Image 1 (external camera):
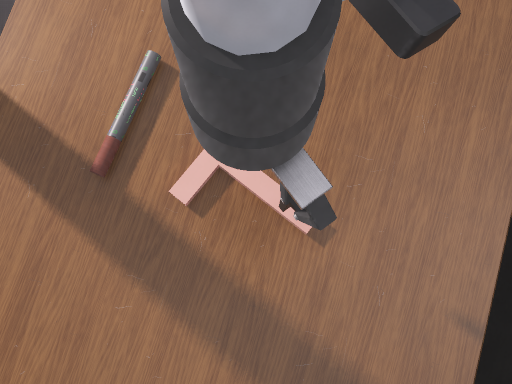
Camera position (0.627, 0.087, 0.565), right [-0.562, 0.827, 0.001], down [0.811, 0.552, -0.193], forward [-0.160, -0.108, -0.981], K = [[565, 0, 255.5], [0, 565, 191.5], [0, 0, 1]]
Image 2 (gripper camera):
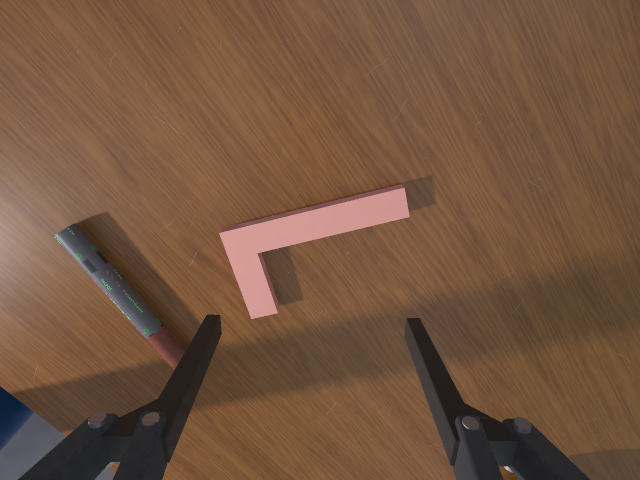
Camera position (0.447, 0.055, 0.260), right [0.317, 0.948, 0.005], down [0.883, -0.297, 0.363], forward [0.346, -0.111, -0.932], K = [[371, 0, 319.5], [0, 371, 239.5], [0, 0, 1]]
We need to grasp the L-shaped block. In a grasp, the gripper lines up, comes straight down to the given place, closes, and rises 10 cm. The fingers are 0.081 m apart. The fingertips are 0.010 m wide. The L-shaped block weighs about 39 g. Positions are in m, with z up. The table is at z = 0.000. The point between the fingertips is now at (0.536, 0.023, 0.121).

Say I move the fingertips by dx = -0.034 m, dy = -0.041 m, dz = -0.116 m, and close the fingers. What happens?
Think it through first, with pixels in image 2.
Open fingertips: (188, 207) and (302, 209)
Their height above the table: 0.005 m
Way in: a finger hits the L-shaped block at (302, 217).
Answer: A finger hits the L-shaped block on the way in.
